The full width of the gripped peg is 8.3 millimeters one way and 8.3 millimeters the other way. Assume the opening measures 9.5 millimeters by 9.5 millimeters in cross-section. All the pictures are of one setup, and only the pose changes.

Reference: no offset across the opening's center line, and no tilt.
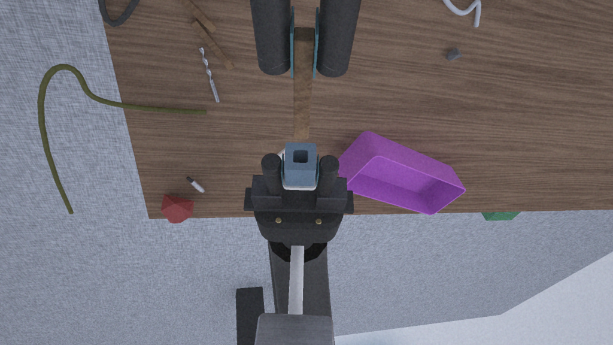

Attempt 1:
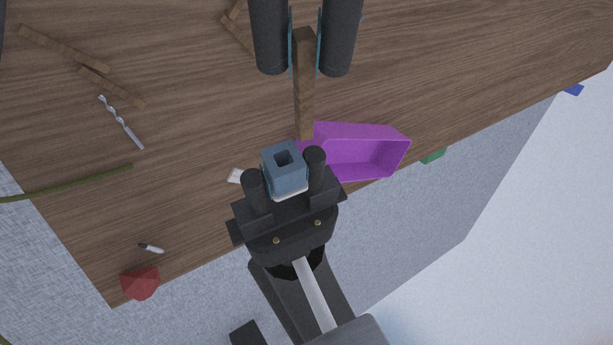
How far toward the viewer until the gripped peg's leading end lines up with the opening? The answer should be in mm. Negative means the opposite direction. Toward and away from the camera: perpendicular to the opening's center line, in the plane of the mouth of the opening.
+13.6
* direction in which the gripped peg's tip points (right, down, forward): [0.00, 0.47, 0.88]

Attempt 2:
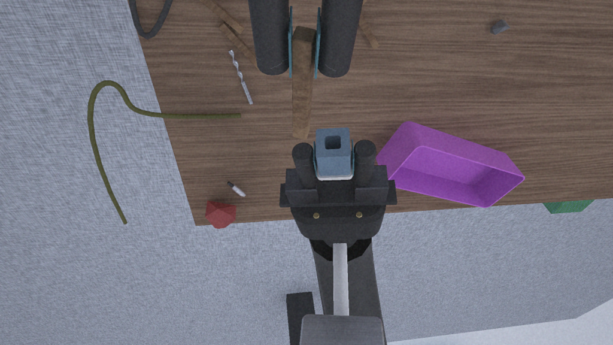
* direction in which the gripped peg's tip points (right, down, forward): [-0.03, 0.45, 0.89]

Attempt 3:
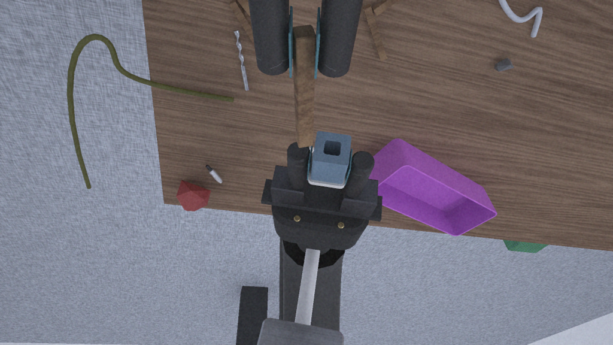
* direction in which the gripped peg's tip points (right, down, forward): [0.00, 0.55, 0.84]

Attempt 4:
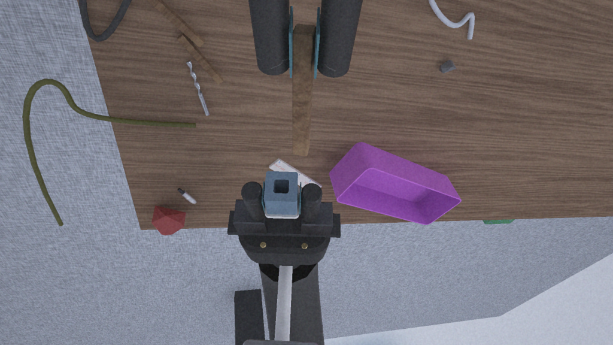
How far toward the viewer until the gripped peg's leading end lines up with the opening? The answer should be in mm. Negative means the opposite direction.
+7.2
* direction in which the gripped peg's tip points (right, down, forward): [-0.03, 0.65, 0.76]

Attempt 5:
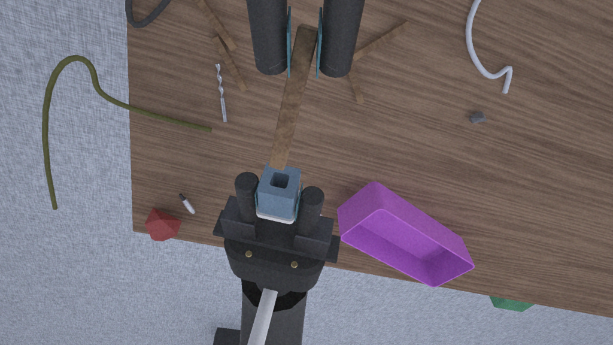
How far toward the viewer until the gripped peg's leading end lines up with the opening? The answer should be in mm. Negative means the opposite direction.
+0.4
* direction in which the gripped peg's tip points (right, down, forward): [-0.24, 0.80, 0.55]

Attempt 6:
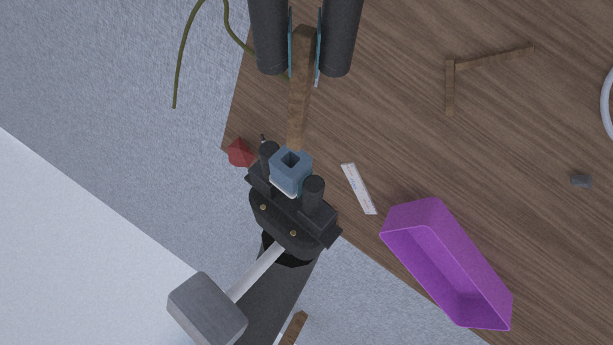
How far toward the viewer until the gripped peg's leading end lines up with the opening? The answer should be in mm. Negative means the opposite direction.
-3.1
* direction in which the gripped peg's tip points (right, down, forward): [-0.09, 0.59, 0.80]
